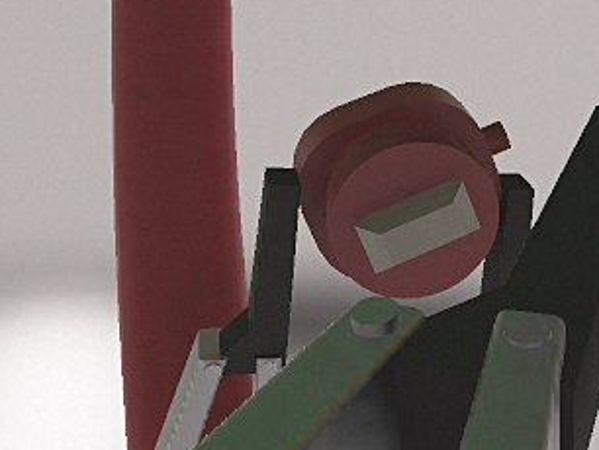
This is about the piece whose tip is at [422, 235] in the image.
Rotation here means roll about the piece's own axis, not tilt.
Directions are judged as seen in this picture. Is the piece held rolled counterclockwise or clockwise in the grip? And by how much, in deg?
26° counterclockwise
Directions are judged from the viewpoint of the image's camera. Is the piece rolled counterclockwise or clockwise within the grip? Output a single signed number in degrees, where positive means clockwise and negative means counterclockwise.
-26
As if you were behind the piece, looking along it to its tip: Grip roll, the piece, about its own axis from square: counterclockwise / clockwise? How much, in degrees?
26° clockwise
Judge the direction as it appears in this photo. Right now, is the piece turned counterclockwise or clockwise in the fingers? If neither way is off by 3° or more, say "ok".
Counterclockwise
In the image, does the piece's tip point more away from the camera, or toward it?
Toward
